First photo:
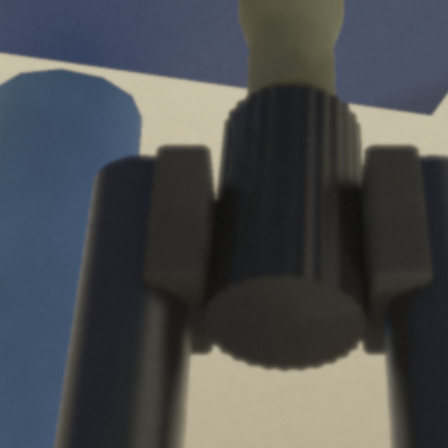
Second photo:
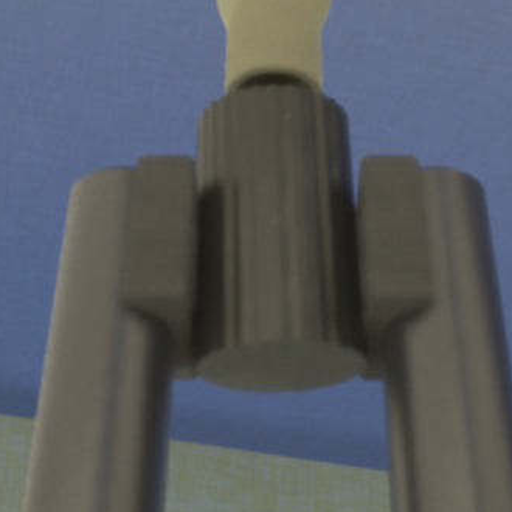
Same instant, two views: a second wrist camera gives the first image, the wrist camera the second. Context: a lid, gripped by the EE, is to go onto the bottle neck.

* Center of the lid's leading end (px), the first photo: [292, 134]
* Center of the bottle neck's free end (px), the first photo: [291, 108]
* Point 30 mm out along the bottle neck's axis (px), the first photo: [291, 308]
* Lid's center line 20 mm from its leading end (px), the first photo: [287, 253]
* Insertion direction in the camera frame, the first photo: [0.00, -0.76, 0.65]
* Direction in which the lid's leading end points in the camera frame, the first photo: [0.03, -0.66, 0.75]
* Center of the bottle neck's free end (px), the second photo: [273, 98]
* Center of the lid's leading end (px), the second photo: [272, 124]
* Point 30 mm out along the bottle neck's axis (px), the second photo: [273, 314]
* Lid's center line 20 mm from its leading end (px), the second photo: [278, 278]
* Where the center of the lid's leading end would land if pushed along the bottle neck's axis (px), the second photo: [272, 97]
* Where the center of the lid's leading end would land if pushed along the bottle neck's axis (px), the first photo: [292, 108]

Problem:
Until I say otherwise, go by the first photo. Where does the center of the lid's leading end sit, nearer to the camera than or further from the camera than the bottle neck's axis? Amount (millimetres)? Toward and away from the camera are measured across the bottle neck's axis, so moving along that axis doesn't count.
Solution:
0 mm

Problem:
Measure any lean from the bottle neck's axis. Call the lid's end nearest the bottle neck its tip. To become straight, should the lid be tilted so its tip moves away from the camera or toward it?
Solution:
It should be tilted so its tip moves toward the camera.

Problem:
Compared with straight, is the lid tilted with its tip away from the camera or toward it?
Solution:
It's tilted with its tip away from the camera.

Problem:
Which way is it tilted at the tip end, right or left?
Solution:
right

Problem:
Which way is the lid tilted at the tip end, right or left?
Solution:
Right

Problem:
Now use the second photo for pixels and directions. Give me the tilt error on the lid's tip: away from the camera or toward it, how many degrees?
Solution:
Toward the camera, 8°

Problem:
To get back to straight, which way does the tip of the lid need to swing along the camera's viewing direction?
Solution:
Away from the camera
